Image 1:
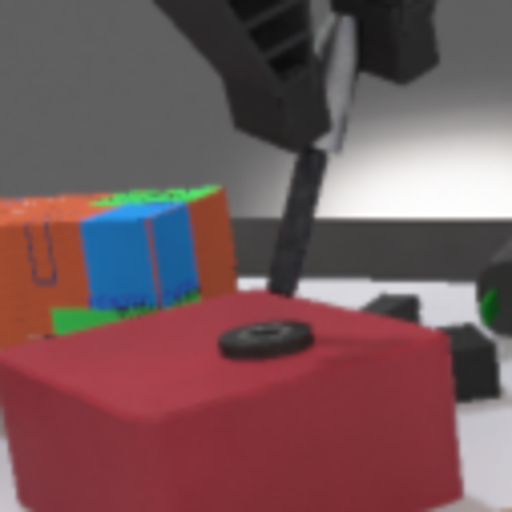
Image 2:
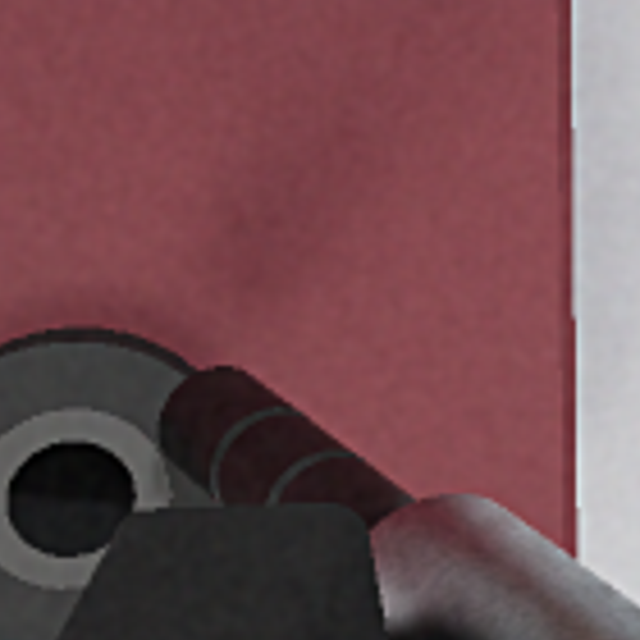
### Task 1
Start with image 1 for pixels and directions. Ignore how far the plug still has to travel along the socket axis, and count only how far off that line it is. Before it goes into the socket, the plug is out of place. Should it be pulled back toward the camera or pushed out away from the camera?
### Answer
Pulled back
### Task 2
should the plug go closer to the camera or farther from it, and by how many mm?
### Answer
closer to the camera, 9.0 mm
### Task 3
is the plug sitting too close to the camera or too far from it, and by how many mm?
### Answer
too far from the camera, 9.0 mm
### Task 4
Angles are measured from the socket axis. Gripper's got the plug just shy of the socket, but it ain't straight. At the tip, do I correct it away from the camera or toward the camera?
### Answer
Away
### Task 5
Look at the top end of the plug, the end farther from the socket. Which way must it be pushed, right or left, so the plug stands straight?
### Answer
Left
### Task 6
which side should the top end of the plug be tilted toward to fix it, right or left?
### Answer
left
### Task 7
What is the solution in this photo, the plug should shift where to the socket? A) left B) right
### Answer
A
